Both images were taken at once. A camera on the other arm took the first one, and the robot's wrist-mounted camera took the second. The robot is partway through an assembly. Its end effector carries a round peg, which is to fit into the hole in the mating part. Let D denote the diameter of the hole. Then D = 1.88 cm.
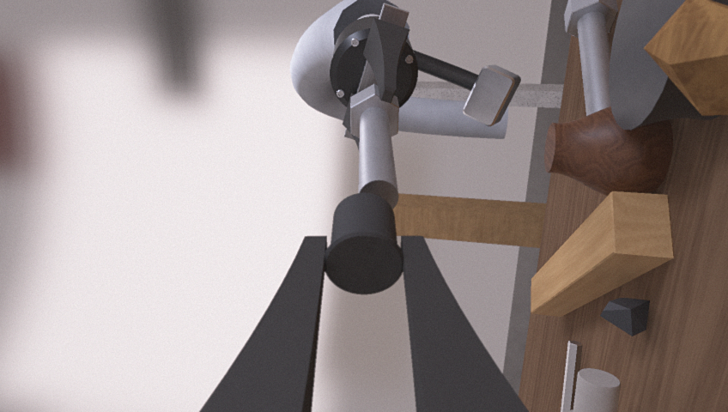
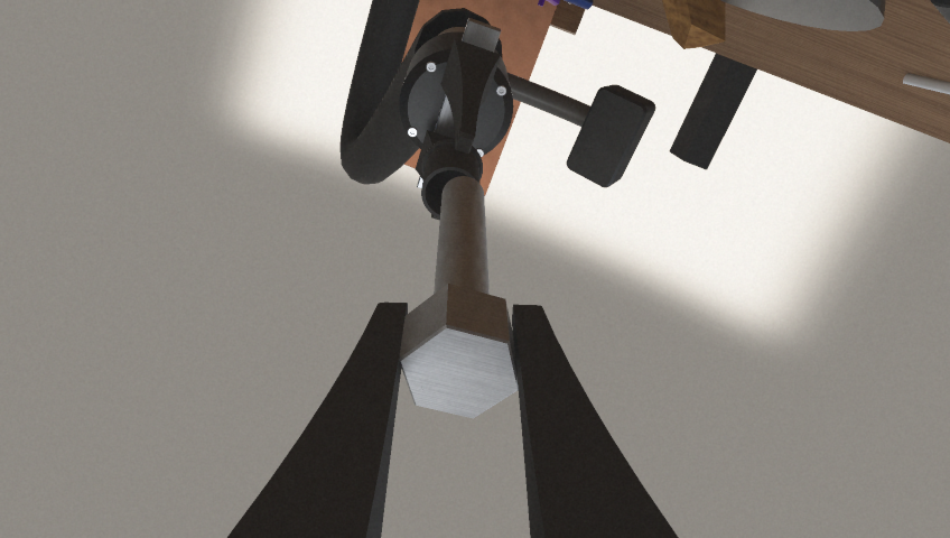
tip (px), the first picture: [378, 197]
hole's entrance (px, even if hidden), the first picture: [363, 219]
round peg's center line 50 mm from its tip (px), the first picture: [375, 141]
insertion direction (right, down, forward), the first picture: [0.00, 0.53, -0.85]
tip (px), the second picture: [463, 195]
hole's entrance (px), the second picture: [450, 194]
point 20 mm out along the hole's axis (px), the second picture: [449, 220]
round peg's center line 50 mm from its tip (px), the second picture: [461, 273]
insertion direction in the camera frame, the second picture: [-0.01, -0.53, 0.85]
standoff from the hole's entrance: 9.5 mm
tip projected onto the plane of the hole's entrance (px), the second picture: [463, 184]
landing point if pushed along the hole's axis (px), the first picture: [379, 211]

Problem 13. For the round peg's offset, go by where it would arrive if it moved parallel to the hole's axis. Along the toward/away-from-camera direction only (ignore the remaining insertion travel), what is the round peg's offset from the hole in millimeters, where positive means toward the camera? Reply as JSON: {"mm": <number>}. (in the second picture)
{"mm": 4.2}

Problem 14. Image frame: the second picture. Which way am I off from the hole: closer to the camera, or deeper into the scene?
Closer to the camera.

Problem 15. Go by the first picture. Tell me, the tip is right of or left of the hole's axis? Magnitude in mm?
right, 5.3 mm

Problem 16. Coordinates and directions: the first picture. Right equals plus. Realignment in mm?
-5.3 mm
